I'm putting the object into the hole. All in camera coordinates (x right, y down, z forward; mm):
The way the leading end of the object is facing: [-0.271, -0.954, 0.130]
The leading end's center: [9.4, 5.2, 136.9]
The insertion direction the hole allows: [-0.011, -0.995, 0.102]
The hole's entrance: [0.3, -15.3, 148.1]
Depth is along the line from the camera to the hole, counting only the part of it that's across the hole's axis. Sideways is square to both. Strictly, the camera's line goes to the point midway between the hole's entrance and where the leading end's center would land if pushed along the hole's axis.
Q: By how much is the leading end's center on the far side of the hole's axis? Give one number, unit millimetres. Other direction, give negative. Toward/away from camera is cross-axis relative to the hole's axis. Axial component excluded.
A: -9
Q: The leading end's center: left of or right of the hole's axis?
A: Right
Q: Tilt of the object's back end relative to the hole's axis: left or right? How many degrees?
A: Right, 15°
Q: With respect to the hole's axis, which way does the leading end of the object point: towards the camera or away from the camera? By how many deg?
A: Away, 1°
